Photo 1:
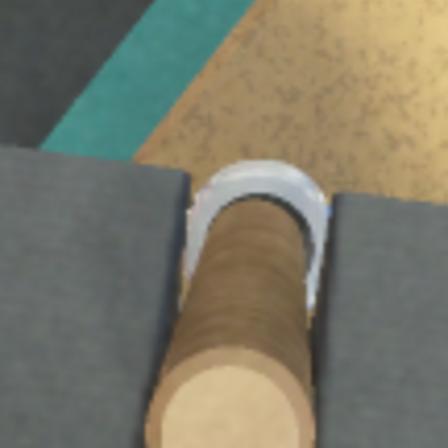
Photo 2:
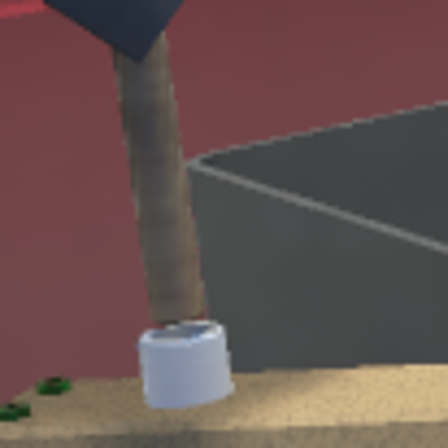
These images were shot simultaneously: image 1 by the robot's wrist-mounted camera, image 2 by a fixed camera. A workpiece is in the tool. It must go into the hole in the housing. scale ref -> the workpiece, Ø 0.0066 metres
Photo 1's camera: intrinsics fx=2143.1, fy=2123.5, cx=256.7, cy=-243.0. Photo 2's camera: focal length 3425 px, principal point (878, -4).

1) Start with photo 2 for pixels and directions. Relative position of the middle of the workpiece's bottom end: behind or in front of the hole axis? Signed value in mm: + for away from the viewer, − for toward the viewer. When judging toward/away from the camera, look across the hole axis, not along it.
+0.4
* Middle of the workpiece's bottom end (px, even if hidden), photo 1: (254, 249)
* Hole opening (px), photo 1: (259, 248)
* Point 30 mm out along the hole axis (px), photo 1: (254, 317)
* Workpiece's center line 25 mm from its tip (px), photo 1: (246, 304)
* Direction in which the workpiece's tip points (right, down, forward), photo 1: [0.01, 0.11, 0.99]
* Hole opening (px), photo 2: (180, 332)
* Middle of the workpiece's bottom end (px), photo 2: (179, 319)
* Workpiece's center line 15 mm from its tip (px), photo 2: (161, 199)
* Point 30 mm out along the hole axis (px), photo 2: (144, 91)
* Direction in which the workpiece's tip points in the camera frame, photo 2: [0.11, 0.98, 0.15]
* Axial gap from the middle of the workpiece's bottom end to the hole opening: 1.5 mm
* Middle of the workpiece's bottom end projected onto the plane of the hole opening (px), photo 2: (180, 331)
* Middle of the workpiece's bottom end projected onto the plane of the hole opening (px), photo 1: (254, 246)
